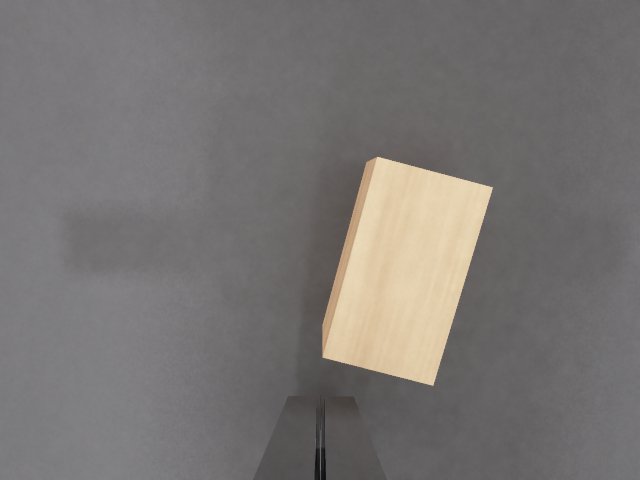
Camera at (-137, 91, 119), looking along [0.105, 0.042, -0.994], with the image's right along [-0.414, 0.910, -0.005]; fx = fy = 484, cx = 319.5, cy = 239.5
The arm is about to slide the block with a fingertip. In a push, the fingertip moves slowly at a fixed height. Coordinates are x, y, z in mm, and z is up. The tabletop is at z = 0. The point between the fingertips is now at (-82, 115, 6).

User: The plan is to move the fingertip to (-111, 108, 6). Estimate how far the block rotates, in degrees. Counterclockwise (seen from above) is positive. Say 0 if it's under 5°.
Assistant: -7

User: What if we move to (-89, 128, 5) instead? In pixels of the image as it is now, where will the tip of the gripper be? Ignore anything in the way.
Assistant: (379, 425)

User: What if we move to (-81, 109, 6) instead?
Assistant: (296, 423)
